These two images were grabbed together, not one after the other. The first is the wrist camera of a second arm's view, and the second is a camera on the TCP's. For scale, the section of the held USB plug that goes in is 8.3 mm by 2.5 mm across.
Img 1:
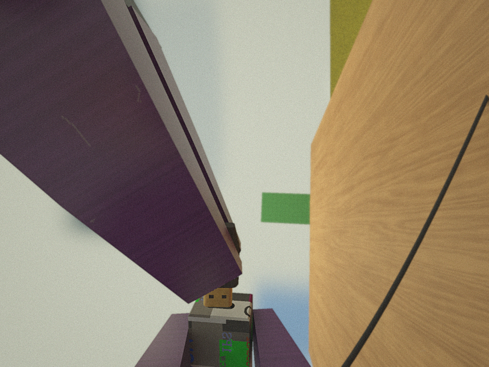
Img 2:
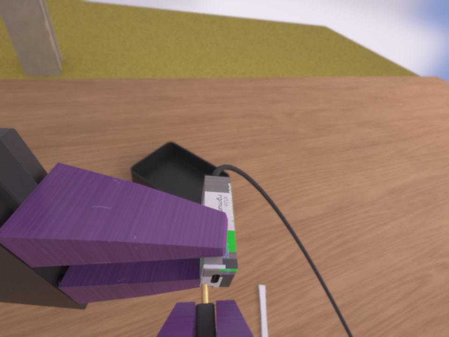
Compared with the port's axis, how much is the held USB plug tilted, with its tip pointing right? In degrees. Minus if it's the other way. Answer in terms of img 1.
-2

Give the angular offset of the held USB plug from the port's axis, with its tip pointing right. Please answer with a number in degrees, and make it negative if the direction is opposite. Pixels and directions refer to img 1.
-2

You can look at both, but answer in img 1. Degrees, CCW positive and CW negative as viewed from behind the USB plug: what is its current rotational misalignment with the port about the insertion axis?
8°

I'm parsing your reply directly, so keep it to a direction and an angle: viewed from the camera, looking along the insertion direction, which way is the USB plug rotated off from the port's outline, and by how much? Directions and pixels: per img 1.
counterclockwise 8°

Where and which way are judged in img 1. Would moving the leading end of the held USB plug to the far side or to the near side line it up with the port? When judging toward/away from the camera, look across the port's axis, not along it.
far side

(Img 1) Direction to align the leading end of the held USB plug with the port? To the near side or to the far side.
far side
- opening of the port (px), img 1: (220, 305)
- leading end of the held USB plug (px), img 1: (217, 304)
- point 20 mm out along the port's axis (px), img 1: (219, 244)
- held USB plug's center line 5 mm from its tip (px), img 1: (218, 288)
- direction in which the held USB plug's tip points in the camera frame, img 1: [-0.03, 0.99, 0.13]
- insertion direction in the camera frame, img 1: [0.00, 0.98, 0.18]
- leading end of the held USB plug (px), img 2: (204, 286)
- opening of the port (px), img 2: (215, 278)
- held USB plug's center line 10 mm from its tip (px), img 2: (205, 316)
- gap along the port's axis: 3.0 mm
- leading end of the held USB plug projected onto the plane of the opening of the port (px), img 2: (204, 278)
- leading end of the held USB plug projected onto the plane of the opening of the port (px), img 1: (217, 314)

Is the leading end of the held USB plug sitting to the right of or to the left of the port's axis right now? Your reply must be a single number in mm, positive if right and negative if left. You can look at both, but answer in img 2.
-4.1

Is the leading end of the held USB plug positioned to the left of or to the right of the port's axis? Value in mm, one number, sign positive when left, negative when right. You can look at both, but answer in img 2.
4.1
